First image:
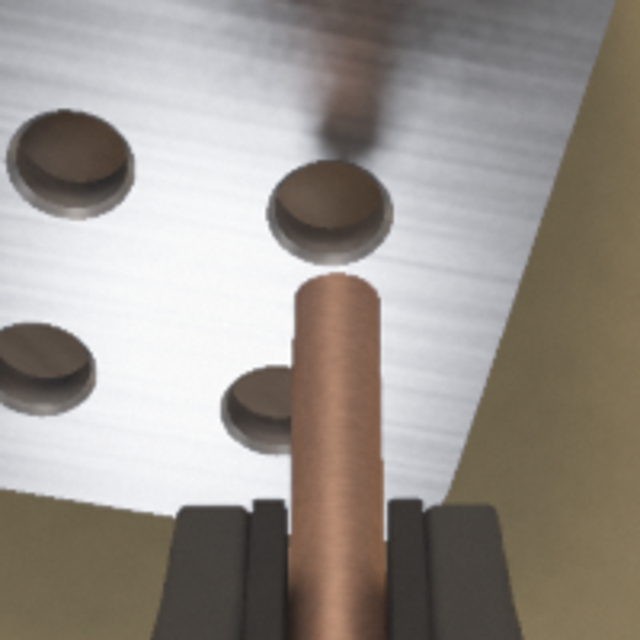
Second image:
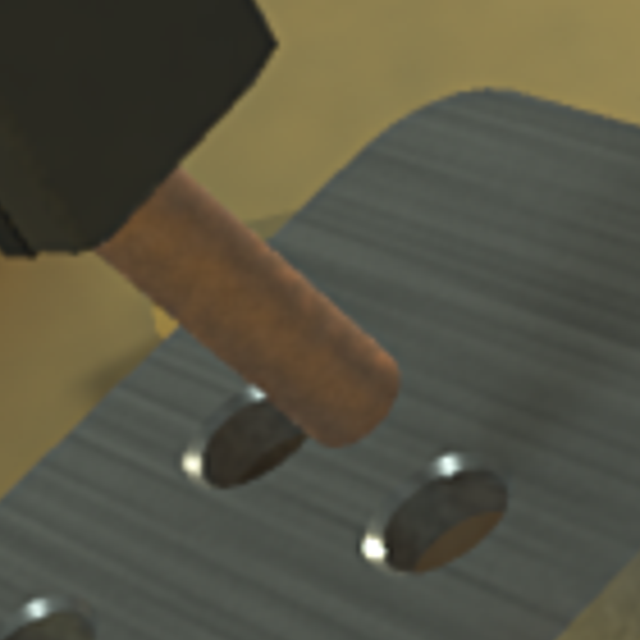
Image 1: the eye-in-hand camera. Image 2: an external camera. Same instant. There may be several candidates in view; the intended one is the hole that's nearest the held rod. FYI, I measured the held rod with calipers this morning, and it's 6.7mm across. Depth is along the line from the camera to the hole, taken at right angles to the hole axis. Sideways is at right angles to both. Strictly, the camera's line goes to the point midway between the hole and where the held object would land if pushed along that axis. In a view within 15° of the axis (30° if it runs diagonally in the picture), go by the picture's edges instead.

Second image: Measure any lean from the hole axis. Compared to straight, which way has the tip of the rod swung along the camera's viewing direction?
Away from the camera
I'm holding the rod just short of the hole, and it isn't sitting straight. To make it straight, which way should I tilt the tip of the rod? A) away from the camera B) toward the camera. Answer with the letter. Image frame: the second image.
B
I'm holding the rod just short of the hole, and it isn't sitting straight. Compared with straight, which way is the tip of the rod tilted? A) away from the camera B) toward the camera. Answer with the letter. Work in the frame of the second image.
A
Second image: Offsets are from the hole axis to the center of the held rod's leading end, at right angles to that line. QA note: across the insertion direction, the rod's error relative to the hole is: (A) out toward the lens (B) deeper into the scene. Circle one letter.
A
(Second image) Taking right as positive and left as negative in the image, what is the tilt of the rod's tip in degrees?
11.1°
